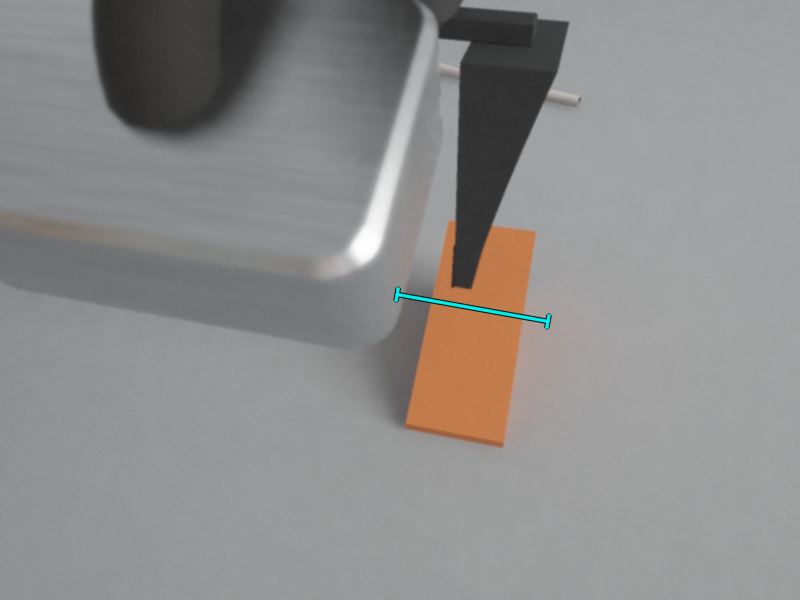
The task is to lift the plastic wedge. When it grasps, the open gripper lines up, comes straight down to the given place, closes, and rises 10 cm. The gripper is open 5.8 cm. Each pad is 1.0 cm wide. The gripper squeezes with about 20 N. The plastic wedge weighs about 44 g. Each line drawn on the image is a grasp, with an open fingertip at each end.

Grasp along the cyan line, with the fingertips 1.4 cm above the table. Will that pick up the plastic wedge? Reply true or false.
true
